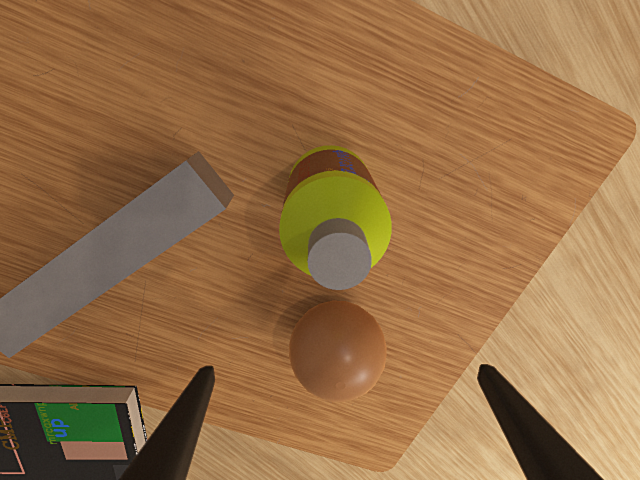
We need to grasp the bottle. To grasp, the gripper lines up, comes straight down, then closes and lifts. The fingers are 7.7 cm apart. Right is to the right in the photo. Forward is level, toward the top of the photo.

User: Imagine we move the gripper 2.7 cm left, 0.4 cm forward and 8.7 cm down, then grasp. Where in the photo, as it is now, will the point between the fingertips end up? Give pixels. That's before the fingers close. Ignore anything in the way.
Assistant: (278, 239)

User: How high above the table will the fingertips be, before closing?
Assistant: 9.4 cm

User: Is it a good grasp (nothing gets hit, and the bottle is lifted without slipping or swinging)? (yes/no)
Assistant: no

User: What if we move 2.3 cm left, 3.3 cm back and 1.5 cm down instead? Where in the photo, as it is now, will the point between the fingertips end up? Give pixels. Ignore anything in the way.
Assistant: (277, 414)

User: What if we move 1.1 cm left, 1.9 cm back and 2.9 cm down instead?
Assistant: (311, 357)

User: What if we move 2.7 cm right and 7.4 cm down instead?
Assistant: (392, 258)

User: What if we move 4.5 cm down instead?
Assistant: (338, 292)

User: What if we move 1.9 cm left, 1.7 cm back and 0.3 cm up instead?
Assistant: (283, 425)

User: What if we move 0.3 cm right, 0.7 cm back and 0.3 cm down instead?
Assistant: (354, 384)
